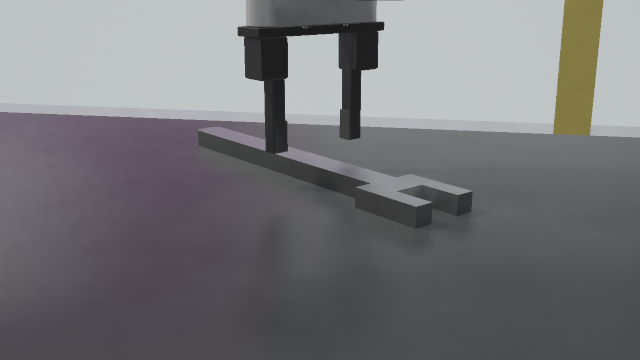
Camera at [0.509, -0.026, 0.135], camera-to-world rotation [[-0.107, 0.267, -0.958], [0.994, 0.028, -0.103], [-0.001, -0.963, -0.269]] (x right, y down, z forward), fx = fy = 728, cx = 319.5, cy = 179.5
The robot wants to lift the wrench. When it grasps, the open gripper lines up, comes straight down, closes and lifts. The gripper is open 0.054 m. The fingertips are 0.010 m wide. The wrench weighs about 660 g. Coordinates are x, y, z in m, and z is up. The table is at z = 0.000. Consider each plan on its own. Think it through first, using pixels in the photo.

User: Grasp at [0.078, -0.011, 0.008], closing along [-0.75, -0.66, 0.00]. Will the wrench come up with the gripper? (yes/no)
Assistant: Open fingertips: [391, 182] and [452, 202]
Their height above the table: 0.008 m
Way in: a finger hits the wrench at [385, 176].
Answer: no

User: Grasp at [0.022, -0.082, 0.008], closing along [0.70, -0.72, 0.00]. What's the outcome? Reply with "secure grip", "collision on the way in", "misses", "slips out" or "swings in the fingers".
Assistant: Open fingertips: [283, 173] and [344, 161]
Their height above the table: 0.008 m
Way in: clear.
The fingers overlap it by 0.005 m from their tips.
Width at the pads: 0.021 m
Once gripped, the pads press on it head-on.
Weight: about 660 g
Center of mass: [314, 168], 0.000 m horizontally from the middle of where it's gripped
The pads can hold that.
Answer: secure grip
